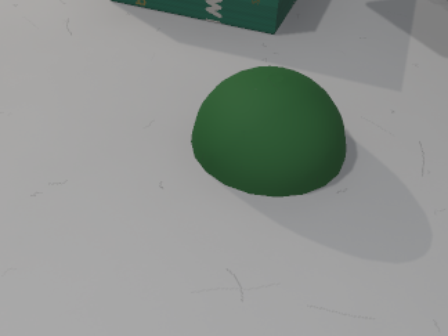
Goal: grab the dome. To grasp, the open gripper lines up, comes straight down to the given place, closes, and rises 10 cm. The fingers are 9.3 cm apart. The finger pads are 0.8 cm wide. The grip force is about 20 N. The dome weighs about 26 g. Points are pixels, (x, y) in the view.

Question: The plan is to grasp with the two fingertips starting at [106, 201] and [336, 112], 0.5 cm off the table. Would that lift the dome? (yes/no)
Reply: yes
